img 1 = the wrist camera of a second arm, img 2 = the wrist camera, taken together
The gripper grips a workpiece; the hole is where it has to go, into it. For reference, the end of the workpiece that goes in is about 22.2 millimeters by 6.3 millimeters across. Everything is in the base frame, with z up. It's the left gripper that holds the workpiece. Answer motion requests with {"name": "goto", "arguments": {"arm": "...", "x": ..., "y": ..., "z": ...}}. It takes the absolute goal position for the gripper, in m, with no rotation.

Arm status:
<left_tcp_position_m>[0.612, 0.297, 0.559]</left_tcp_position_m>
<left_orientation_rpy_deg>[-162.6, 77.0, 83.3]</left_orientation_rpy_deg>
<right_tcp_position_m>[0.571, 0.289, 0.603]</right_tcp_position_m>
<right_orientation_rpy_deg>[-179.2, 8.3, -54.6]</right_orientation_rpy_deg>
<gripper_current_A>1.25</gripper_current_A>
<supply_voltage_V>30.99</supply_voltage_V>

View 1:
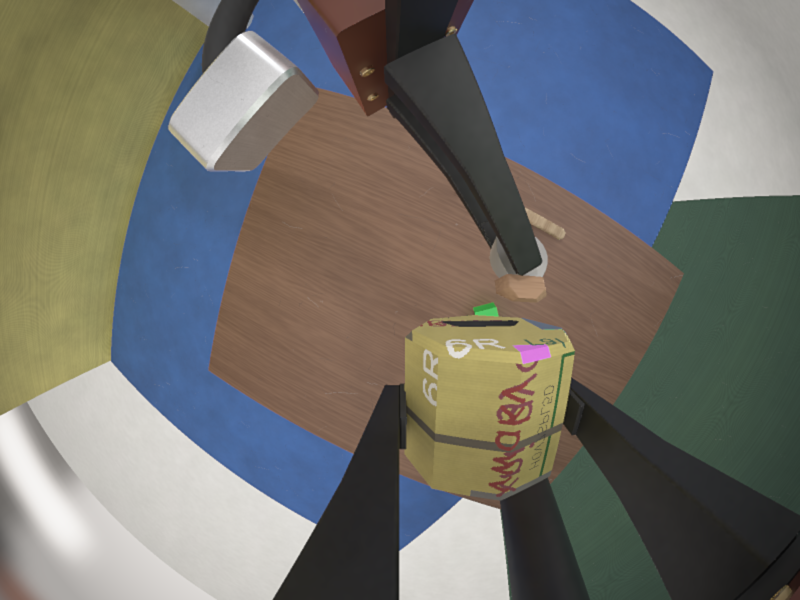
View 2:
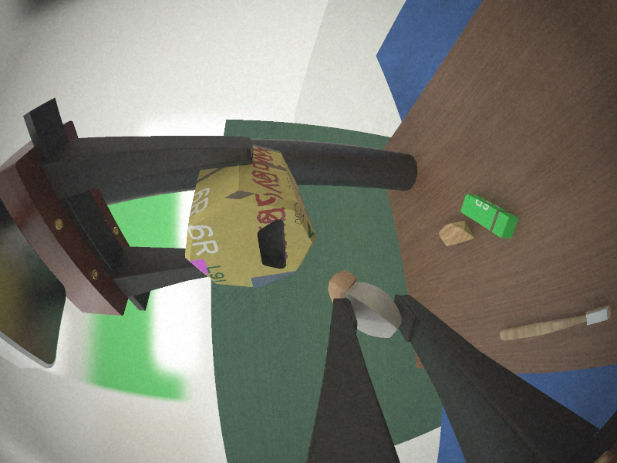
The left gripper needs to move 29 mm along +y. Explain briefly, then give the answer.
Now at [0.612, 0.297, 0.559]
Move by [0.000, 0.029, 0.000]
x: 0.612 + 0.000 = 0.612
y: 0.297 + 0.029 = 0.326
z: 0.559 + 0.000 = 0.559
So: {"name": "goto", "arguments": {"arm": "left", "x": 0.612, "y": 0.326, "z": 0.559}}
